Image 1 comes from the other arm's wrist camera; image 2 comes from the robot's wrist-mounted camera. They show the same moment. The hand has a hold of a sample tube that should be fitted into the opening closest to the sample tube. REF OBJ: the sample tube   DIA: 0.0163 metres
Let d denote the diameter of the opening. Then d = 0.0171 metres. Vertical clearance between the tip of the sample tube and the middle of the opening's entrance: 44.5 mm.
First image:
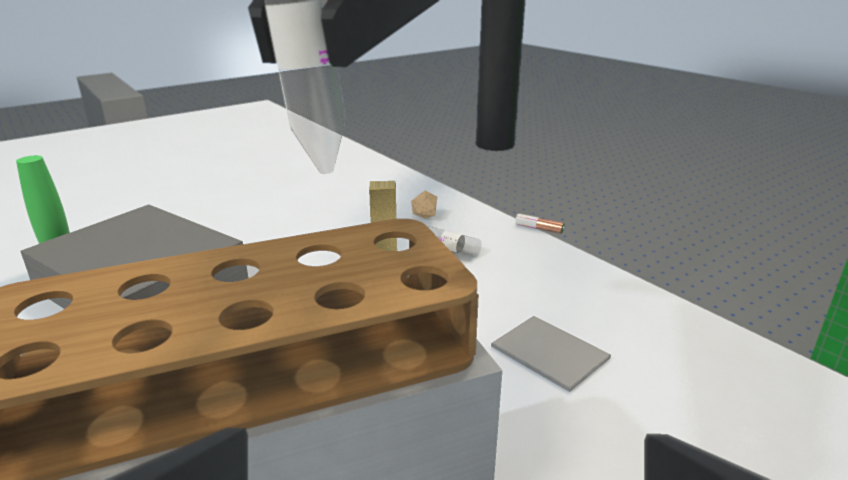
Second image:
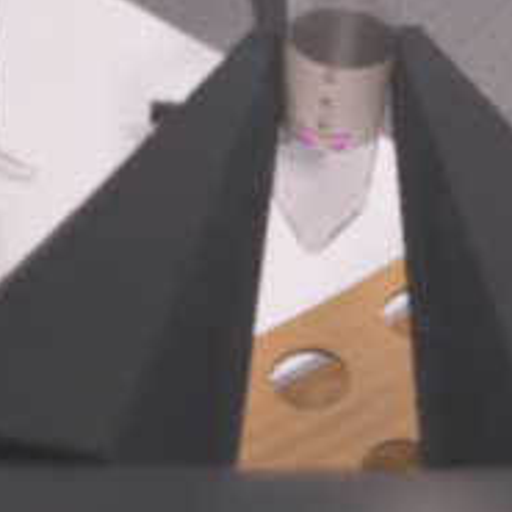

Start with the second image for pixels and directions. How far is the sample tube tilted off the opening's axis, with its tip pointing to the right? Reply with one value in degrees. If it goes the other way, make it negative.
-6
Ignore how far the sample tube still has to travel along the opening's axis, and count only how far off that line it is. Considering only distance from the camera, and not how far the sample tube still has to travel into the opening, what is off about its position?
It is too far from the camera
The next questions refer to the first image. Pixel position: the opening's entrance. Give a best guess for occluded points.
(339, 295)
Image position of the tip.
(326, 171)
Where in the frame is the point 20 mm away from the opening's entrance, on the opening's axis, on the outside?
(335, 242)
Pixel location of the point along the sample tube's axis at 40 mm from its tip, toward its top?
(302, 32)
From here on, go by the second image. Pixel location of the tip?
(312, 246)
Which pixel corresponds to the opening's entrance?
(310, 377)
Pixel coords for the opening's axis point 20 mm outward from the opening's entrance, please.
(309, 327)
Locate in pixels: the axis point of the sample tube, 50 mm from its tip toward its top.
(344, 25)
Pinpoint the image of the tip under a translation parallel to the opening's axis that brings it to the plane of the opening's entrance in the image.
(312, 372)
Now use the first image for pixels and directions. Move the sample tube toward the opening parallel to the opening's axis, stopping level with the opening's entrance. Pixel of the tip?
(336, 297)
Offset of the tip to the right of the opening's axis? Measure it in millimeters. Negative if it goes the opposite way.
-1.2
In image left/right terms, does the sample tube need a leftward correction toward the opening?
No
